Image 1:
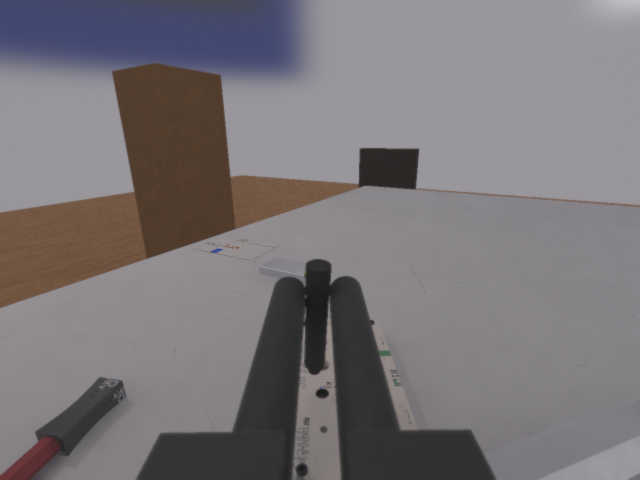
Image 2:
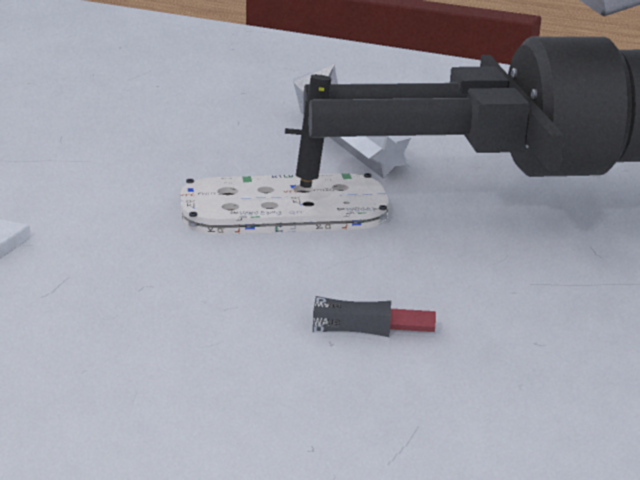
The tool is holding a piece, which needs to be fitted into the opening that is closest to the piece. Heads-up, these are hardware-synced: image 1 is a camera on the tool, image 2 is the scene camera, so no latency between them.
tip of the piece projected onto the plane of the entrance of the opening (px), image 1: [314, 390]
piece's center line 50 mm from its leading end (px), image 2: [319, 90]
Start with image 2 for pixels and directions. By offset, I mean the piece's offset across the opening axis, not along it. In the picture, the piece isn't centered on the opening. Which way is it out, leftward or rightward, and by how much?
Leftward, 1.6 mm
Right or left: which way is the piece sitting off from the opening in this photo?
left
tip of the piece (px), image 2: [305, 186]
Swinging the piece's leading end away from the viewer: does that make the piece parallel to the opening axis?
yes
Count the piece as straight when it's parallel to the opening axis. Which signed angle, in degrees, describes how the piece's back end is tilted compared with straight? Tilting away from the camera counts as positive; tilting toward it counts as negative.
+4°
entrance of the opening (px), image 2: [308, 204]
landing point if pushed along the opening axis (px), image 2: [305, 207]
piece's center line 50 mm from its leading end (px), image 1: [318, 279]
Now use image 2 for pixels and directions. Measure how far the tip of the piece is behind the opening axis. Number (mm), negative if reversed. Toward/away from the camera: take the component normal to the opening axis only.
-3.9
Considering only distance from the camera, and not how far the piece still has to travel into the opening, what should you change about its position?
Move it farther from the camera
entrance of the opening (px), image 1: [322, 393]
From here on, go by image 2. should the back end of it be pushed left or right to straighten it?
left
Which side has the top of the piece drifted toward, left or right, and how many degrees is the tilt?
Right, 6°
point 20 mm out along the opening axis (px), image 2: [309, 168]
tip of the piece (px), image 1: [314, 370]
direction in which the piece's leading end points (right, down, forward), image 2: [-0.14, 0.91, 0.38]
